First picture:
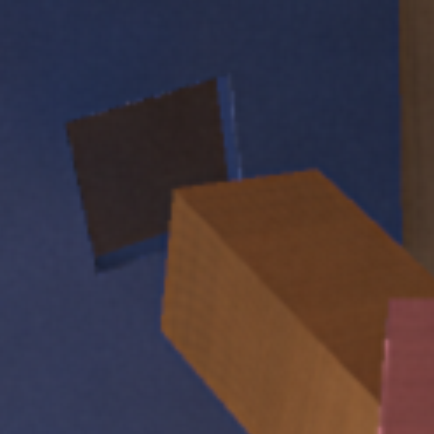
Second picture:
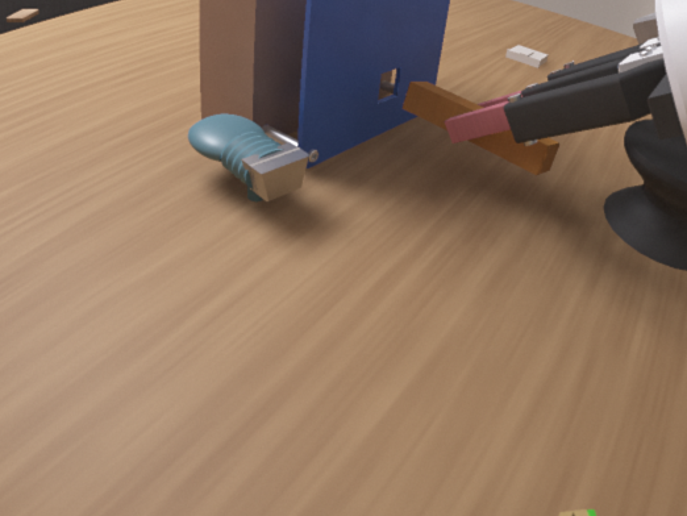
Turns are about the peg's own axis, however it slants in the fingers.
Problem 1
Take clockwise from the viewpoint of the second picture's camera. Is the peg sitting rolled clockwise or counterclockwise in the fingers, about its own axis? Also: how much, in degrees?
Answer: Clockwise, 13°

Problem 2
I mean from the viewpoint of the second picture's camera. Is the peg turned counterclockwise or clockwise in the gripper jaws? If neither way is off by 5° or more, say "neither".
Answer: Clockwise

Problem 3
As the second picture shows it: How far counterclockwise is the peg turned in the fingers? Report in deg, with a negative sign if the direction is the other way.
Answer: -13

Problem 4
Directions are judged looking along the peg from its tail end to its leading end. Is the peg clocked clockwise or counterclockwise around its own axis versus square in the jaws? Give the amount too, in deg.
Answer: Clockwise, 13°
